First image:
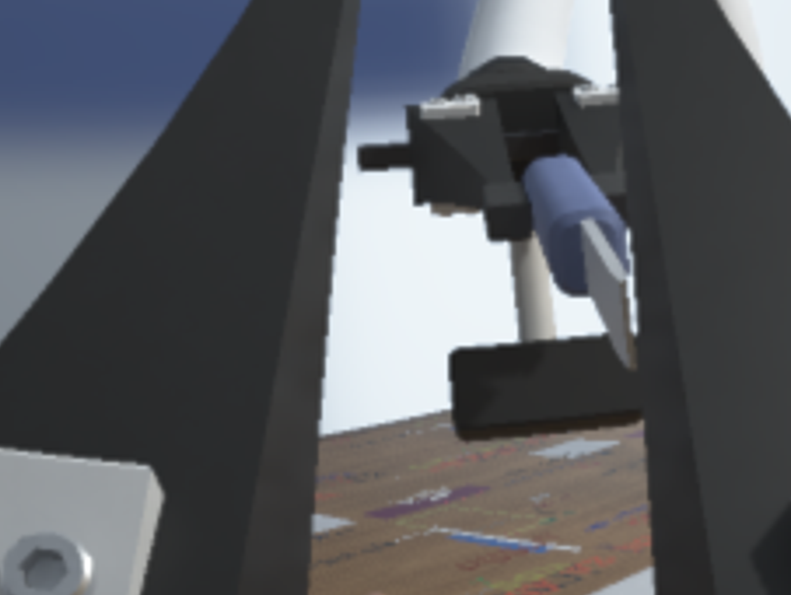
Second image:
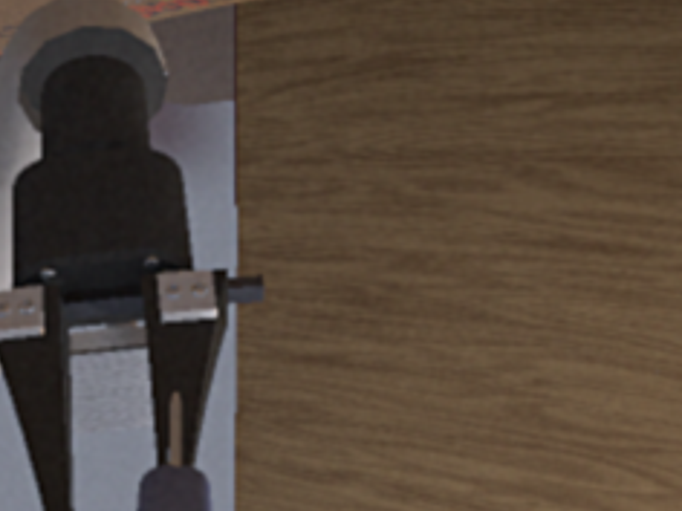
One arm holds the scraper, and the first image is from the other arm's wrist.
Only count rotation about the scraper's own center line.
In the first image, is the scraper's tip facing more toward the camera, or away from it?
Toward
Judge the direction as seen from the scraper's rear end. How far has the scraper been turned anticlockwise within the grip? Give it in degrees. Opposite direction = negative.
-2
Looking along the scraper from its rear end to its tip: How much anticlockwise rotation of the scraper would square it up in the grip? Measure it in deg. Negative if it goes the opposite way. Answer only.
2
